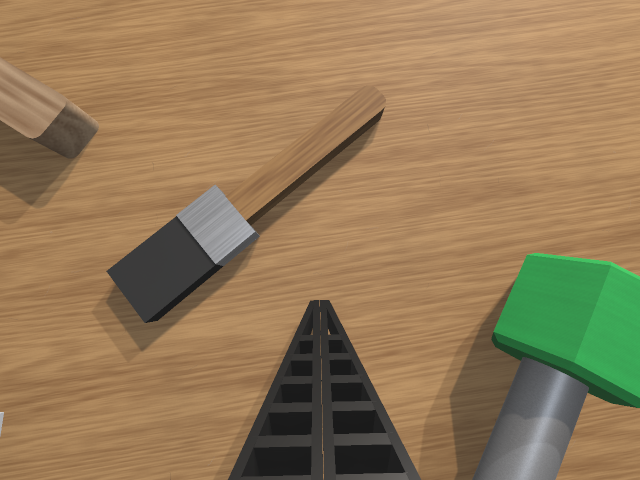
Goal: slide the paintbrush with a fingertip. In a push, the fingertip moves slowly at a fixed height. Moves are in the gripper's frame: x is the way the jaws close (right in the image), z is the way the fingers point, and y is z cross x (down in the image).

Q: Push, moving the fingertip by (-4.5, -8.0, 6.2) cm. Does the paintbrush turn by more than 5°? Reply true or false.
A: true

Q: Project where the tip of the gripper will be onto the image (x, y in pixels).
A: (239, 132)

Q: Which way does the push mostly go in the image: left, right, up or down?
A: up
